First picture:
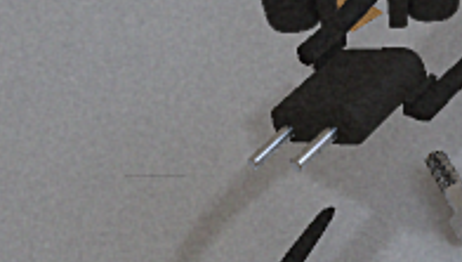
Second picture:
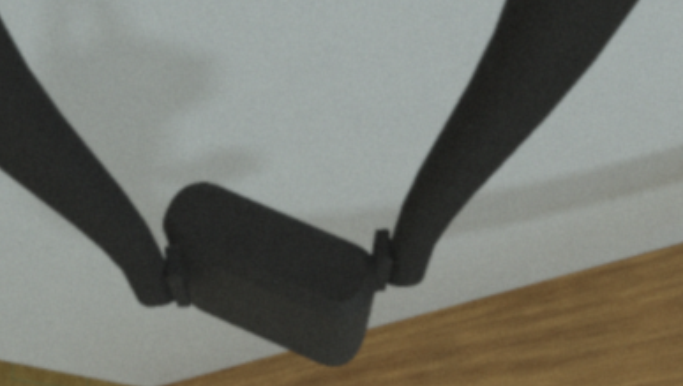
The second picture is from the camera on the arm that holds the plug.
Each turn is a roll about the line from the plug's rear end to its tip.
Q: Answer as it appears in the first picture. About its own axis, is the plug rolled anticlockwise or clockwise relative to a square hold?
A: anticlockwise
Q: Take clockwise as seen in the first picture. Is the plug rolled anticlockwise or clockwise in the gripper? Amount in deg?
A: 29° anticlockwise
